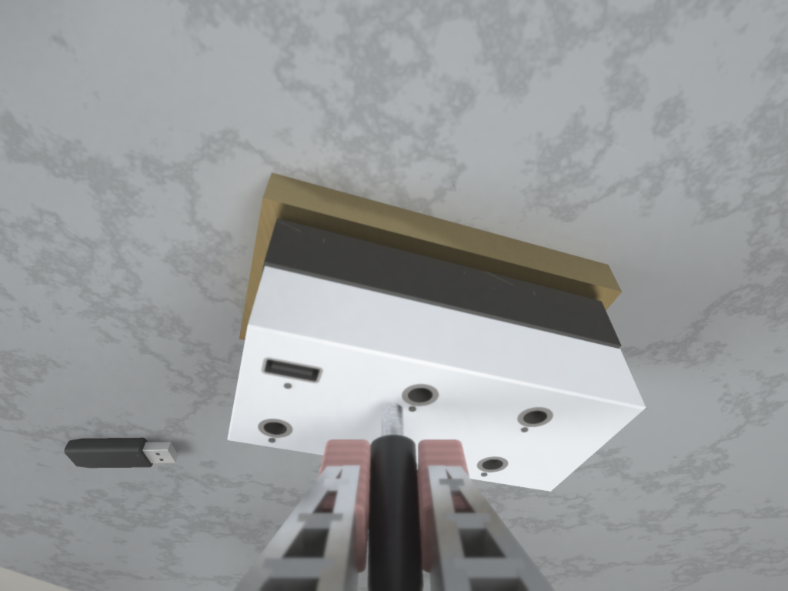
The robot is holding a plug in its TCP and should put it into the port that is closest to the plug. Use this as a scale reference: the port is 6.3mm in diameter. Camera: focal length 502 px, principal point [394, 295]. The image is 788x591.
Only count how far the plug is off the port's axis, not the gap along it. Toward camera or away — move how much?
2.6 mm toward the camera.

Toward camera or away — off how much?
2.6 mm away from the camera.

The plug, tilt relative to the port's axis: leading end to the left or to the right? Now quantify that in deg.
1° left

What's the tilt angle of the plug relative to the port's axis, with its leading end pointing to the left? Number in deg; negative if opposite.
1

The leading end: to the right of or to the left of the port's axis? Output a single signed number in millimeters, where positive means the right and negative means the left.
-7.1

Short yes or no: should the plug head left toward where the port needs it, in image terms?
No
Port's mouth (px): [420, 395]
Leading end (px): [392, 407]
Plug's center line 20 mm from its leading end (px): [393, 483]
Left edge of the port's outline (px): [407, 395]
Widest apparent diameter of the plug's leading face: 15 px
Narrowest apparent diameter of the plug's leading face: 9 px
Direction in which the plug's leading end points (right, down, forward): [-0.02, -0.69, 0.73]
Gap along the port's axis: 1.6 mm
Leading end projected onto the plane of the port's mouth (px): [392, 401]
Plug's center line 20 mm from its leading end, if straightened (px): [392, 483]
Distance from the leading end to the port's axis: 7.5 mm
